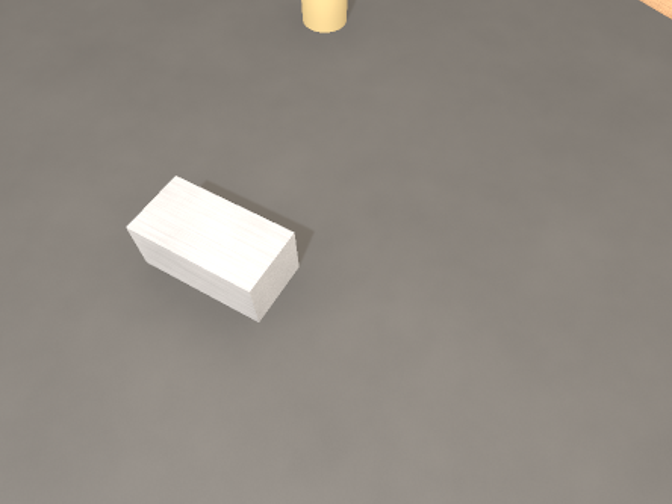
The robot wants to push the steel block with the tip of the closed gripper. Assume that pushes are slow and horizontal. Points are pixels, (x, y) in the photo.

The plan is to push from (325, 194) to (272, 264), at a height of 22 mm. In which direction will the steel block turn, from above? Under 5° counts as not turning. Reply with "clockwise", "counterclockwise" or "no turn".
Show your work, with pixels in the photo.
In the photo, it goes mostly down.
The center of mass is at (216, 248). Projected to the push's height, it's at (213, 240).
The push's line passes right of the center of mass.
Pushing down, right of the center of mass, turns it clockwise.
Answer: clockwise
